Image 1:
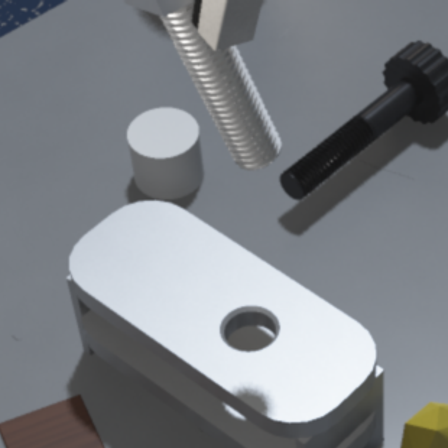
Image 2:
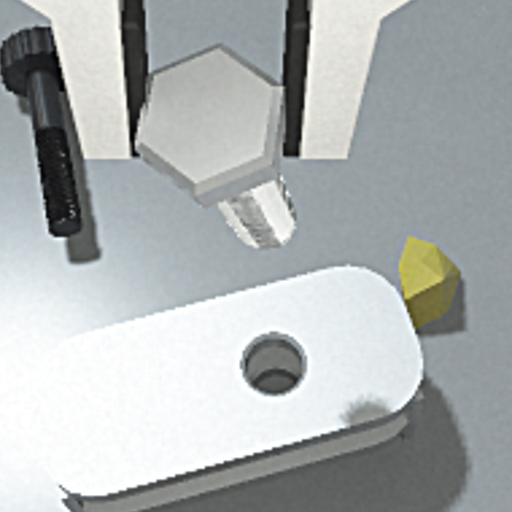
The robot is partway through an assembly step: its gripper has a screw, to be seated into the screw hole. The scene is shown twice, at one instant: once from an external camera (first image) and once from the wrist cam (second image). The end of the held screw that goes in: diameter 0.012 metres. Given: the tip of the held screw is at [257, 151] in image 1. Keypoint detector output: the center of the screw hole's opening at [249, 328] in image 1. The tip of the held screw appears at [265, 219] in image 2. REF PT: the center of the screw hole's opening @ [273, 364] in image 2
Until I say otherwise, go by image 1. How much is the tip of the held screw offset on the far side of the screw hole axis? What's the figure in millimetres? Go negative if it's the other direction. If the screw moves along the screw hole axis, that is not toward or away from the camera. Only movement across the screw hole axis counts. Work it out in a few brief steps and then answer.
Image 1: tip at [257, 151], screw hole at [249, 328]
Image 2: tip at [265, 219], screw hole at [273, 364]
Let g be the gap along the axis, d the offset away from image 1's camera, and s the offset to the right in image 1
s ≈ 6.2 mm
In image 1 it looks 40.1 mm out along the axis: 0.64 g + 0.77 d - 0.01 s = 40.1
In image 2 it looks 0.8 mm across the axis (right is positive): -0.85 d + 0.53 s = 0.8
Solving: g = 59.2 mm, d = 2.9 mm
So: 2.9
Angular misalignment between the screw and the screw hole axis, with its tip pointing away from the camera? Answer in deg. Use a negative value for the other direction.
2
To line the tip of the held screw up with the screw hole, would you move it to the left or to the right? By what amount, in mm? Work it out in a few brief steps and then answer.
Tip at [257, 151], screw hole at [249, 328]
Gap along the axis ≈ 59.3 mm
Pushed straight in, it lands at [272, 317]
Its miss has a component of 24.1 px to the right
Scale that way ≈ 3.88 px/mm
Offset = 24.1 / 3.88 = 6.2 mm
So: Left, 6.2 mm
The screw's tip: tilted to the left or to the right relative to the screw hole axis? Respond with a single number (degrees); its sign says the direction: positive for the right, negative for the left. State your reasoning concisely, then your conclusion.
Tip at [257, 151]
30 mm back along its center line: [213, 61]
If it were straight, that would be at [248, 51]
The difference has a component of 36.4 px to the left
At about 4.65 px/mm, that's 36.4 / 4.65 = 7.8 mm
Its top leans asin(7.8 / 30) = 15° that way, so its tip points to the right
So: 15
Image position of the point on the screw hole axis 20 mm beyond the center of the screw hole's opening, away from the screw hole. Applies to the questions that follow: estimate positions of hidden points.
[244, 277]
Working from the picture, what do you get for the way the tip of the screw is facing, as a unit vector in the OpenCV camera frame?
[0.27, 0.51, 0.82]
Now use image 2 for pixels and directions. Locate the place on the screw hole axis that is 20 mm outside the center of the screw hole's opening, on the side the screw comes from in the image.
[271, 331]
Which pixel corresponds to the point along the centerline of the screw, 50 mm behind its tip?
[222, 142]
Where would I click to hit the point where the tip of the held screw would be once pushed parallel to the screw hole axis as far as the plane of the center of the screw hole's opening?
[274, 335]
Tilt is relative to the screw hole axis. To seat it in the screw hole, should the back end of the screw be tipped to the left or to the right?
right
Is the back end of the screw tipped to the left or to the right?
left
